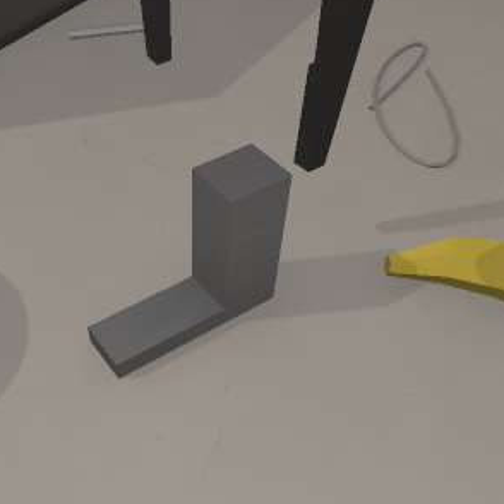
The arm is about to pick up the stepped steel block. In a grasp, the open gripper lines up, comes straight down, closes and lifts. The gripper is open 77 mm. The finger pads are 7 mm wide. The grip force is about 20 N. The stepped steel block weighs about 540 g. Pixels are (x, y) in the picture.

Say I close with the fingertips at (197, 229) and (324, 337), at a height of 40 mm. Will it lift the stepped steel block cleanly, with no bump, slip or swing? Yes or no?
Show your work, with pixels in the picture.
Way in: a finger hits the stepped steel block at (196, 173).
Answer: No
